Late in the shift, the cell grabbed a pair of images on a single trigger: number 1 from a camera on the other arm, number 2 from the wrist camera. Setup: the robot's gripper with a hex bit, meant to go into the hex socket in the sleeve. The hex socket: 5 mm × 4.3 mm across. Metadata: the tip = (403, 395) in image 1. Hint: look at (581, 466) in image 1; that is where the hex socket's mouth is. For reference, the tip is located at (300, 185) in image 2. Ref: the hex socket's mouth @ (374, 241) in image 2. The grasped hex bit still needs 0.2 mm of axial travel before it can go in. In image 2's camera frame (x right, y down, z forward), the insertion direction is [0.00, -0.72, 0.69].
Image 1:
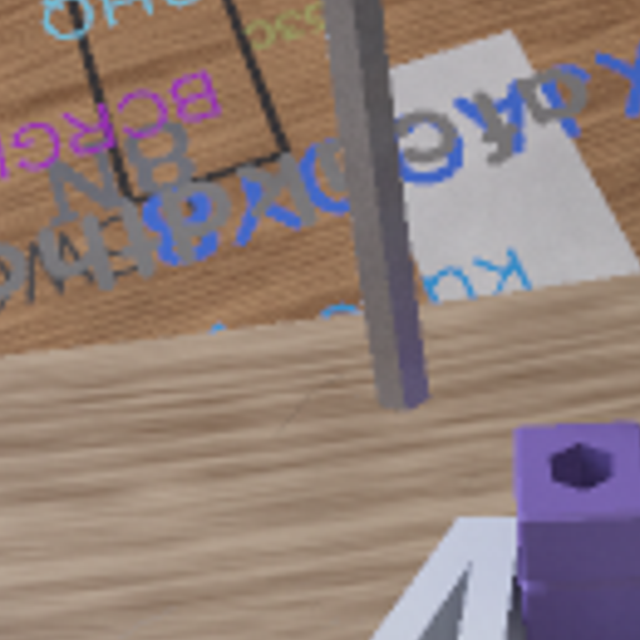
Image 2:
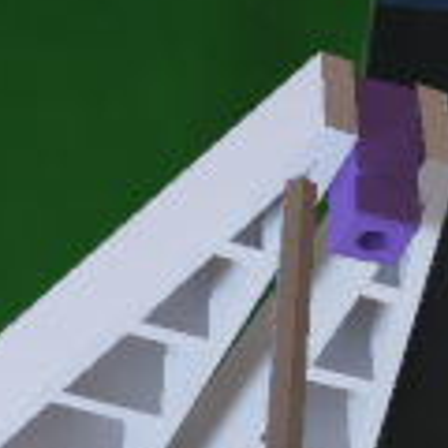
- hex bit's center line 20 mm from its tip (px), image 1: (371, 165)
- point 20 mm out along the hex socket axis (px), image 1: (575, 230)
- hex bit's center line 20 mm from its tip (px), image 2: (291, 327)
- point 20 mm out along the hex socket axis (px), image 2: (376, 379)
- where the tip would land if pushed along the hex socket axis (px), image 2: (300, 184)
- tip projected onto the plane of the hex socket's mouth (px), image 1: (403, 397)

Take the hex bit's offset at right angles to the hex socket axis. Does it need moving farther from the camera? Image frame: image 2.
Yes.

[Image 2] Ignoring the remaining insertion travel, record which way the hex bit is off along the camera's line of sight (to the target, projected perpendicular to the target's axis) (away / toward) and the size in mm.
Toward, 11.8 mm

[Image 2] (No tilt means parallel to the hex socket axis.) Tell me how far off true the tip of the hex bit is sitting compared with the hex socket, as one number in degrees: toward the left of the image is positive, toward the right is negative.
-2°

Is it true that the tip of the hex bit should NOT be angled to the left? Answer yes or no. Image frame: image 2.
no

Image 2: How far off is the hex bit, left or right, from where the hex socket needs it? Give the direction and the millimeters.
9.0 mm left

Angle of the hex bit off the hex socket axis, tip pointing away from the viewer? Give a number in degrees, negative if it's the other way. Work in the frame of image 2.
0

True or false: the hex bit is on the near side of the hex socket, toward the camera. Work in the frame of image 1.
False

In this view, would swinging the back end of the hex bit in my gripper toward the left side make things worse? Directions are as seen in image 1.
Yes

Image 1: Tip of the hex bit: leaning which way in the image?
Right
